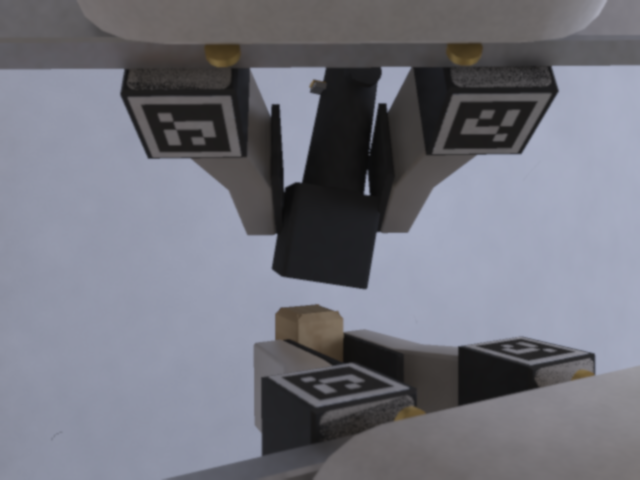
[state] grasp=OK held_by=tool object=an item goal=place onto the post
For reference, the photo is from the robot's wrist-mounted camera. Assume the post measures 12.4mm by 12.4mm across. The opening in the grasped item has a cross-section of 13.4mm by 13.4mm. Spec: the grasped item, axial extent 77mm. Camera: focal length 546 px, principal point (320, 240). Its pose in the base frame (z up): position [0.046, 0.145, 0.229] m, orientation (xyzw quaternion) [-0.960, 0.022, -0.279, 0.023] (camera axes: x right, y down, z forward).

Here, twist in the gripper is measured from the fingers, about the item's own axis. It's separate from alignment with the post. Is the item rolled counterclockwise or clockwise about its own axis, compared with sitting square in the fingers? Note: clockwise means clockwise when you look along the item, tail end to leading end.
Counterclockwise
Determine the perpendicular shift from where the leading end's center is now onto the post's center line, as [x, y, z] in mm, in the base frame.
[-0.8, 0.3, -2.2]
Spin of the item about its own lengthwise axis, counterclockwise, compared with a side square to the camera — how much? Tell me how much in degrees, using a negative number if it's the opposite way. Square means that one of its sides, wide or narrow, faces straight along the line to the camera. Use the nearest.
12
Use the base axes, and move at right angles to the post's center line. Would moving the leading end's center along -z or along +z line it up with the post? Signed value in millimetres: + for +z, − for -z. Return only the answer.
-2.2
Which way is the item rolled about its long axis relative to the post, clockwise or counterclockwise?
Clockwise
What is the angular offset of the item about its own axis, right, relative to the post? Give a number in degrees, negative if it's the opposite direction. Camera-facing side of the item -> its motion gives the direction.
-18
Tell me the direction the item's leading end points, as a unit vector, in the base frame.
[-0.17, -0.98, -0.14]
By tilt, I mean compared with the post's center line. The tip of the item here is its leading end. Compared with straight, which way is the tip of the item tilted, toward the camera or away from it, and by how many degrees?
Toward the camera, 4°
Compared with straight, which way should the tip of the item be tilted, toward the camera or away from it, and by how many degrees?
Away from the camera, 4°
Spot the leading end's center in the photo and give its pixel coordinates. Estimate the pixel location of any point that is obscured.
(316, 279)
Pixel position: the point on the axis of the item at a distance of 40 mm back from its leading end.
(344, 110)
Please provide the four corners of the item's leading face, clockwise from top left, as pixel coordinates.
(270, 269), (346, 281), (369, 290), (280, 276)
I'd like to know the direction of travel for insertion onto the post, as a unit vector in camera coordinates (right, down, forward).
[-0.01, 1.00, 0.07]
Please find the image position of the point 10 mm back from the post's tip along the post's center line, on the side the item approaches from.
(309, 267)
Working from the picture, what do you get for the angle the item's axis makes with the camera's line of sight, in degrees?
86°
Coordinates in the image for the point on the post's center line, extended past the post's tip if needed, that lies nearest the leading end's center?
(309, 278)
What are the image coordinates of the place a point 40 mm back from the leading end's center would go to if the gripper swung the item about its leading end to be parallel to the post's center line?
(318, 105)
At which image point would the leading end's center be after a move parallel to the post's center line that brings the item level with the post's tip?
(316, 310)
